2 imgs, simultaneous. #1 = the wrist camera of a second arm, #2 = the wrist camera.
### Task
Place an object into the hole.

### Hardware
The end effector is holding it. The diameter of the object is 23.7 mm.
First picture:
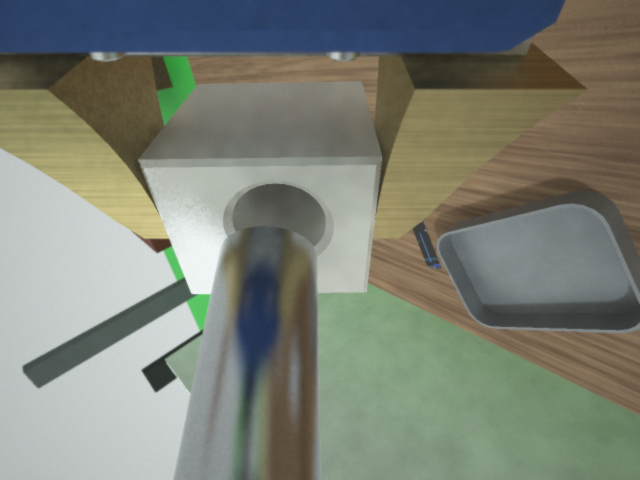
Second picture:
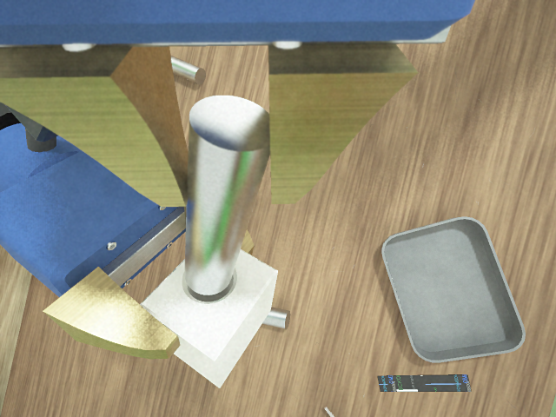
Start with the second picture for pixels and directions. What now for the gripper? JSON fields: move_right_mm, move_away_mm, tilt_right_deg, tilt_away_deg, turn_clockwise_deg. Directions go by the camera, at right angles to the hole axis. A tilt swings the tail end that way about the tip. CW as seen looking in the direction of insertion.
{"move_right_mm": 0.2, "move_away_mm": 2.2, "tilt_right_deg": -7, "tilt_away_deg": 6, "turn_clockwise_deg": 0}
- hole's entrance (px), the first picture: x=278, y=228
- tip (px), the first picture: x=269, y=257
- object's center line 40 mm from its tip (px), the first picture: x=252, y=444
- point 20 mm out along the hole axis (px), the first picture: x=270, y=286
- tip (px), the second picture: x=208, y=272
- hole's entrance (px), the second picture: x=209, y=278
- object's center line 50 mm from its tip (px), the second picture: x=218, y=215
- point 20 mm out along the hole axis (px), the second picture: x=207, y=257
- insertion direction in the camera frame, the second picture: [-0.10, 0.67, 0.74]
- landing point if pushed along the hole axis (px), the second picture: x=210, y=281
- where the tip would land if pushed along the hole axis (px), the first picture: x=273, y=232
